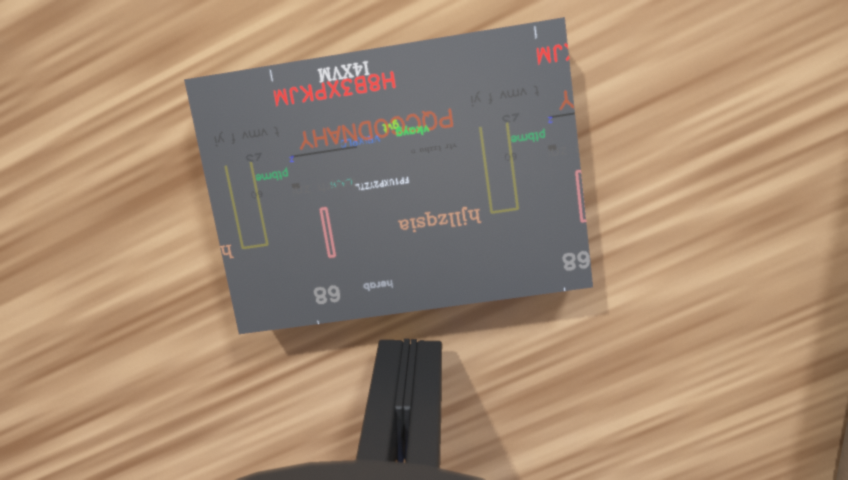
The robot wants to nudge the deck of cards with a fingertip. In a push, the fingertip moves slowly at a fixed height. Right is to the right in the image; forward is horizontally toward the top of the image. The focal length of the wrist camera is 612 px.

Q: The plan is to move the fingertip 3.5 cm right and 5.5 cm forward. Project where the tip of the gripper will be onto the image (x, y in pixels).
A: (550, 157)

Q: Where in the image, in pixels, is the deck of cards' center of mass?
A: (395, 181)

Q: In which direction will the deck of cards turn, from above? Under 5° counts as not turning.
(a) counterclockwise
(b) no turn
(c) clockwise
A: a

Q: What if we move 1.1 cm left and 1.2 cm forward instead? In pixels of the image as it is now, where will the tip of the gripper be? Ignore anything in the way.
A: (370, 322)

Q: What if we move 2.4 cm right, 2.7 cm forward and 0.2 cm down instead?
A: (503, 266)
